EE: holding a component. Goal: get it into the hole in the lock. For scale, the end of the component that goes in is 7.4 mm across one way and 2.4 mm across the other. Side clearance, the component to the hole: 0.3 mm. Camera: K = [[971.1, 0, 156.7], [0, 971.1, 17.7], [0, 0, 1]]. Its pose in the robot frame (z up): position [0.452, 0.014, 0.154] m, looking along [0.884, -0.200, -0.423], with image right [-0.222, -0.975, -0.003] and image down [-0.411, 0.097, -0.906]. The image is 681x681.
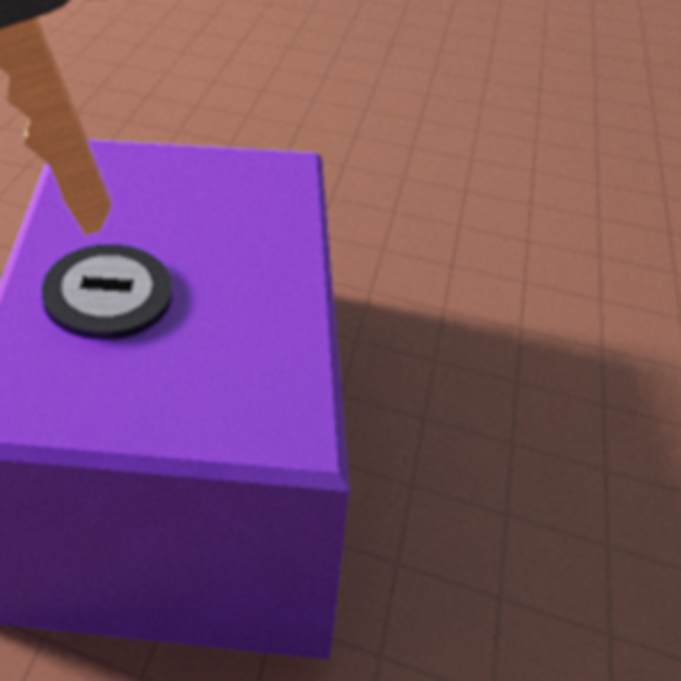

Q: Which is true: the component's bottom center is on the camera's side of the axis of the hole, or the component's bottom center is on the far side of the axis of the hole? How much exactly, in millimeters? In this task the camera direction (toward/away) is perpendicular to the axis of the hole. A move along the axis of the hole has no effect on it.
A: Camera's side, 11.8 mm
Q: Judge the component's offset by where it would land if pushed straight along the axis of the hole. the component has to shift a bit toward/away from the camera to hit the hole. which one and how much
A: away, 11.8 mm
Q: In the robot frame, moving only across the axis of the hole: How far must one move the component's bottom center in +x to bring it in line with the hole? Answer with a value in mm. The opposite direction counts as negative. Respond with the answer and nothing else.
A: 11.4
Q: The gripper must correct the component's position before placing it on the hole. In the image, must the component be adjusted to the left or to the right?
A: To the right
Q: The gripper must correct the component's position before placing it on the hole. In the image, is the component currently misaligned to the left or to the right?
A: To the left
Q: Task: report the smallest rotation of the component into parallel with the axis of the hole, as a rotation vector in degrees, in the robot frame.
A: [17, -4, 0]
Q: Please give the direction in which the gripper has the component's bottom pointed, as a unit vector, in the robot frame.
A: [-0.06, -0.30, -0.95]
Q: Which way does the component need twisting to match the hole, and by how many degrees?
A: Clockwise, 9°
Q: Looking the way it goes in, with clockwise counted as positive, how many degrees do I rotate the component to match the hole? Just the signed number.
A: +9
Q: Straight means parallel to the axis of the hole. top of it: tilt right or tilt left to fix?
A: right
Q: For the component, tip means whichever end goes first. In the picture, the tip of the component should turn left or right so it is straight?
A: left
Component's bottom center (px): [93, 228]
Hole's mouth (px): [106, 284]
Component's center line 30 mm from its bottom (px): [7, 32]
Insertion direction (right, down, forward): [0.00, 0.91, 0.42]
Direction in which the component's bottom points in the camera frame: [0.31, 0.86, 0.41]
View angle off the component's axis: 56 degrees
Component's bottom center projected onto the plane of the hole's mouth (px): [97, 342]
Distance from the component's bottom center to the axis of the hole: 11.9 mm
